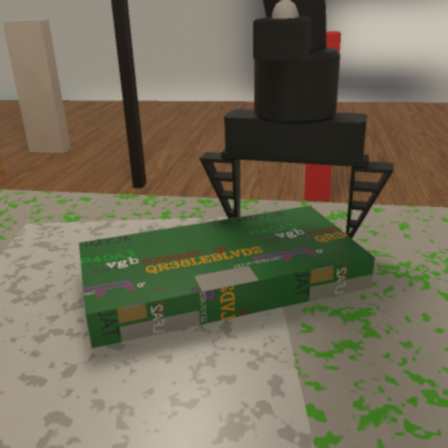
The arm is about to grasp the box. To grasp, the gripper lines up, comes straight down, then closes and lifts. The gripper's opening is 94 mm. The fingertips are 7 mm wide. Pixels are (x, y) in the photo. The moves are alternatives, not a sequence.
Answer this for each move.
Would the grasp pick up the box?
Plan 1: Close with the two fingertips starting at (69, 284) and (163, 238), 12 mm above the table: No
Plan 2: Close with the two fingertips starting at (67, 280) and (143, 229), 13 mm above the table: No
